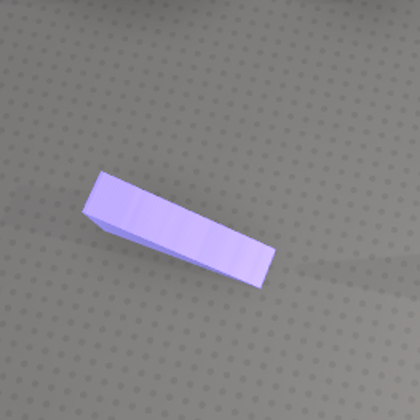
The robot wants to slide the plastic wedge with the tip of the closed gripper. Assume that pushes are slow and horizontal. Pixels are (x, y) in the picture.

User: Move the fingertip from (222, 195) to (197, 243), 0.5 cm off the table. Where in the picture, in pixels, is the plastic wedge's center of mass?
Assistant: (162, 226)

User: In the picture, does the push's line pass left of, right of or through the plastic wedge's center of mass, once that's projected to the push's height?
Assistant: Right of it

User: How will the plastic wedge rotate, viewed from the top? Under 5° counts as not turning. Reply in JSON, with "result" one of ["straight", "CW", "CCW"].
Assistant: {"result": "CW"}
